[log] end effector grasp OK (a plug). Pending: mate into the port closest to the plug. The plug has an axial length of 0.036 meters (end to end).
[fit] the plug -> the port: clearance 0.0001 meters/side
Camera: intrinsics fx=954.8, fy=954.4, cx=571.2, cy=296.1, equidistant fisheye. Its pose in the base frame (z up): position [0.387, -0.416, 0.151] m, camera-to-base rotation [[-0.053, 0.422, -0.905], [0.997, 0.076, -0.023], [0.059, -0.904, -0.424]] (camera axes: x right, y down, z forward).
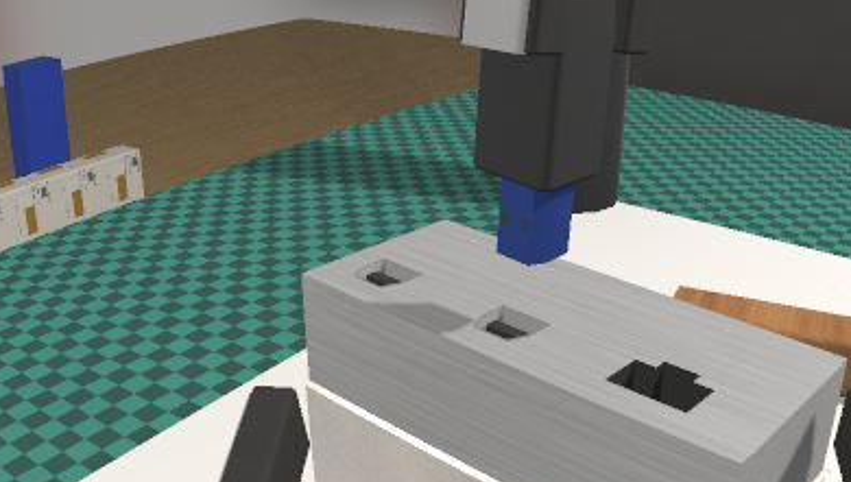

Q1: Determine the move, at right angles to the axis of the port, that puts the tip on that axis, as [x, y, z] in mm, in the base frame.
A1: [1.2, -2.4, 0.0]
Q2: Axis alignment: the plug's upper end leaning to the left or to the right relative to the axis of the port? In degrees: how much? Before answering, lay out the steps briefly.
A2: Tip at (528, 252)
20 mm back along its center line: (541, 113)
If it were straight, that would be at (535, 112)
The difference has a component of 5.9 px to the right
At about 7.67 px/mm, that's 5.9 / 7.67 = 0.8 mm
Its upper end leans asin(0.8 / 20) = 2° that way, so its tip points to the left
=> Right, 2°
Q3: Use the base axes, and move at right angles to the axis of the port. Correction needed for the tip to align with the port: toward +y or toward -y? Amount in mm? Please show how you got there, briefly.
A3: Move to the right ≈ -2.5 mm, along [-0.09, 1.00, 0.00]
Move away from the viewer ≈ -1.0 mm, along [-1.00, -0.09, 0.00]
y: -2.5 × 1.0 + -1.0 × -0.09 = -2.4 mm
=> -y, 2.4 mm
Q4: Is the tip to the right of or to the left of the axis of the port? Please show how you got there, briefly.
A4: Tip at (528, 252), port at (508, 324)
Gap along the axis ≈ 10.7 mm
Pushed straight in, it lands at (525, 321)
Its miss has a component of 17.2 px to the right
Scale that way ≈ 7.02 px/mm
Offset = 17.2 / 7.02 = 2.5 mm
=> Right
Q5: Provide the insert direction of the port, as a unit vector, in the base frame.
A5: [0.00, 0.00, -1.00]
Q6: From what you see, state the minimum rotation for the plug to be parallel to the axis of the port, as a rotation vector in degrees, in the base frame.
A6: [2, -2, 0]
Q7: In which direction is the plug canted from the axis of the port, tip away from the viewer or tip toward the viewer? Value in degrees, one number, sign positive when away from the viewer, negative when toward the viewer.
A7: 2
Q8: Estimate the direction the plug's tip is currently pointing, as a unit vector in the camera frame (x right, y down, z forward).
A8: [-0.10, 0.89, 0.45]
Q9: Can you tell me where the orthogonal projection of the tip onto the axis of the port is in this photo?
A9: (510, 254)
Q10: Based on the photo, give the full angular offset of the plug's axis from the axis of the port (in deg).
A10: 3°
